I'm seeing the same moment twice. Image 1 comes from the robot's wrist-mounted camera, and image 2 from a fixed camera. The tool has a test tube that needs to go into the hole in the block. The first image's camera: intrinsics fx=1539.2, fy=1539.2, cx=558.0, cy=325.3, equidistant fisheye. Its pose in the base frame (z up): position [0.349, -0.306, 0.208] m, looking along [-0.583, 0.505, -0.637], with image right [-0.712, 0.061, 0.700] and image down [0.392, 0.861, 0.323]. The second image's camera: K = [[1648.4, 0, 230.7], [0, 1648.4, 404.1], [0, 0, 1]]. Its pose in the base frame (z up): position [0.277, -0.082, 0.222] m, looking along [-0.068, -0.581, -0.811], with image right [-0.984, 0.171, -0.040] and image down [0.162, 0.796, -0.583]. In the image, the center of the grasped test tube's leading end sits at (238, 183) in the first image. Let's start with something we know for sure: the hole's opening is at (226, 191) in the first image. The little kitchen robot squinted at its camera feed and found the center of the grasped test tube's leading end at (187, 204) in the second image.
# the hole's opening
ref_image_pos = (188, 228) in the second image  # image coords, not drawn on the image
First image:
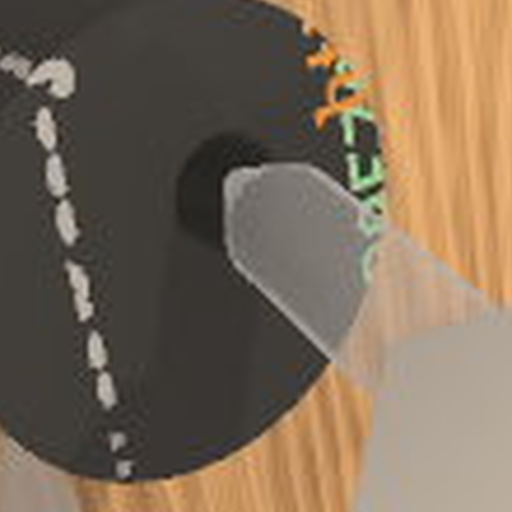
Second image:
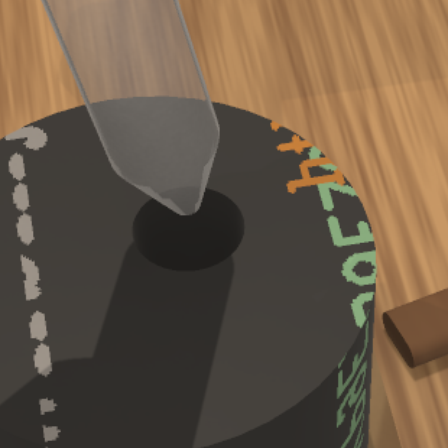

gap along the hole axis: 3 mm
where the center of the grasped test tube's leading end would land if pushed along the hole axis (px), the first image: (226, 177)
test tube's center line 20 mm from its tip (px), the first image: (310, 247)
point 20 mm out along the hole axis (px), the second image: (178, 120)
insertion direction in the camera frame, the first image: [-0.70, -0.32, 0.64]
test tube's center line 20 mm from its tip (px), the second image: (150, 105)

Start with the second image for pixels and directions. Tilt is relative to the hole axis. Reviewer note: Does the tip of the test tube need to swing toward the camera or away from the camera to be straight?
The tip needs to swing 3° toward the camera.

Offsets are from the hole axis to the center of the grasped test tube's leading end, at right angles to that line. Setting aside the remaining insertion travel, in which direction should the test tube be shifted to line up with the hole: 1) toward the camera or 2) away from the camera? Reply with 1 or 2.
1

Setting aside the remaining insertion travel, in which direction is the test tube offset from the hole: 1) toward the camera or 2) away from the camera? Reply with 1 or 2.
2

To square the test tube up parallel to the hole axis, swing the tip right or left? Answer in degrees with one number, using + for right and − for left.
-10

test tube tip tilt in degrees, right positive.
10
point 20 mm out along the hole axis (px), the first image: (322, 237)
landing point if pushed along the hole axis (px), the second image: (188, 218)
